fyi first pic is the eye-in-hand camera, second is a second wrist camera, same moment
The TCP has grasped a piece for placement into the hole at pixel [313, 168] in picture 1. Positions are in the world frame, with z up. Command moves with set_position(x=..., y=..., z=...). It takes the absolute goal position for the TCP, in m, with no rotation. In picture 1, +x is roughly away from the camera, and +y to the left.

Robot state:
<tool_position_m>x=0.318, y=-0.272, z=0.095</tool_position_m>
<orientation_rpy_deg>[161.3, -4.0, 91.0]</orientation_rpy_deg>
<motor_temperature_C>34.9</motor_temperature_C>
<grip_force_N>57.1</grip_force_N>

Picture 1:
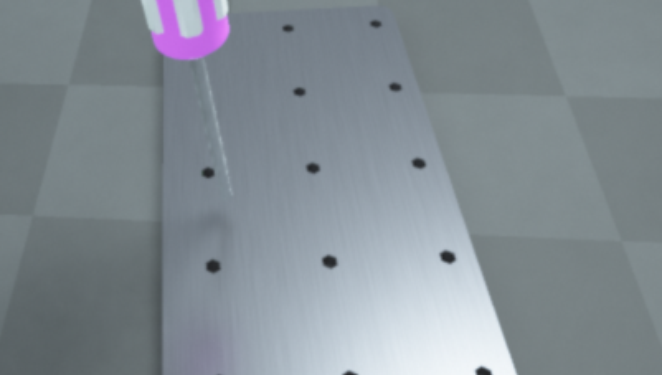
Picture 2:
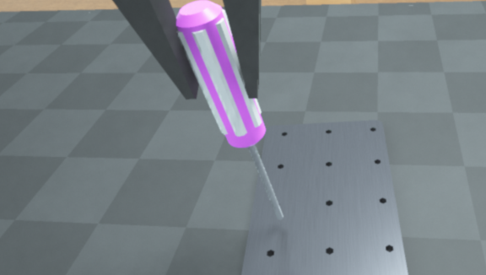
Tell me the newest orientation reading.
[161.3, -4.0, 91.0]

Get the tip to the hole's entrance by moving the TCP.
set_position(x=0.332, y=-0.297, z=0.089)
